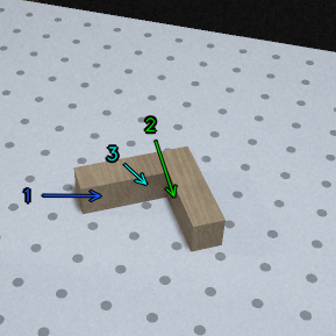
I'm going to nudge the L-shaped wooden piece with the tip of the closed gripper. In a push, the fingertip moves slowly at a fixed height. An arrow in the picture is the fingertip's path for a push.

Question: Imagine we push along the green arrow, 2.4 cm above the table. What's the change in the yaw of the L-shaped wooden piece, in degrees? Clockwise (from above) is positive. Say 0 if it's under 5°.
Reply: 34
